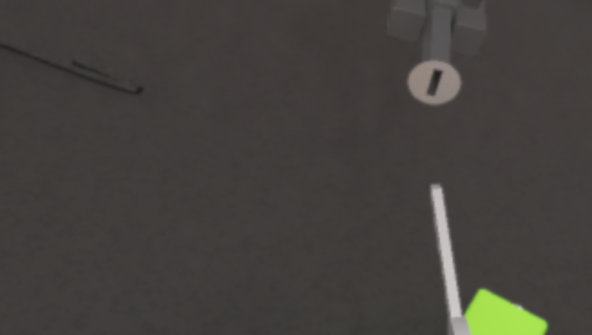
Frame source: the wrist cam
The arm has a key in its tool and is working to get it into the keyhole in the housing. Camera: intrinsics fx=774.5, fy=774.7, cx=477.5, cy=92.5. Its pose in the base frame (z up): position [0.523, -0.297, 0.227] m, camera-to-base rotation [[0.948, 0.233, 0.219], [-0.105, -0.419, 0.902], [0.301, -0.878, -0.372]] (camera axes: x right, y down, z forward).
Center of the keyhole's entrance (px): (434, 82)
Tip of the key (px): (434, 187)
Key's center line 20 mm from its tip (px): (446, 267)
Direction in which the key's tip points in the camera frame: [-0.16, -0.78, 0.61]
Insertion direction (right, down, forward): [-0.02, -0.57, 0.82]
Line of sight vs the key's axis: 58.7°
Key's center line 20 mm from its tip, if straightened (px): (432, 251)
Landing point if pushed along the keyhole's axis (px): (438, 81)
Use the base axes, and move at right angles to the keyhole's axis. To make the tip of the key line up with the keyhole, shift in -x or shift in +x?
-x
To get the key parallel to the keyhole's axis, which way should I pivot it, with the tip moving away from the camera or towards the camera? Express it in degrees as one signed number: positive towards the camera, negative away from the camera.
-16.7
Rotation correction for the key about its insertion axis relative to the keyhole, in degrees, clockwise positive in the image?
+15.4
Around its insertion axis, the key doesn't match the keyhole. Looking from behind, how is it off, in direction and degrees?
Counter-clockwise by 15.4°
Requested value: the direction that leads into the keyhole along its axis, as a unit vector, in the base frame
[0.03, 0.98, 0.18]
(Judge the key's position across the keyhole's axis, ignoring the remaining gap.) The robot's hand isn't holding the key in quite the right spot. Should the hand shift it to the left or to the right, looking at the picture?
It should shift it to the left.
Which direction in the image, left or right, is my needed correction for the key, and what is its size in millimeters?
Left, 1.2 mm
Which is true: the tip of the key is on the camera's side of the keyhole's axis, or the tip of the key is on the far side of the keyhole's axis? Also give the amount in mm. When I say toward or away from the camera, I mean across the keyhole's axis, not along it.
0.6 mm to the camera's side
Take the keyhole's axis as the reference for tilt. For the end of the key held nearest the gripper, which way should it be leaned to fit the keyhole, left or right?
left
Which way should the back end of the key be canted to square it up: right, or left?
It should be canted left.
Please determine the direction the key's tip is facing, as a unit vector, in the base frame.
[-0.20, 0.89, 0.41]
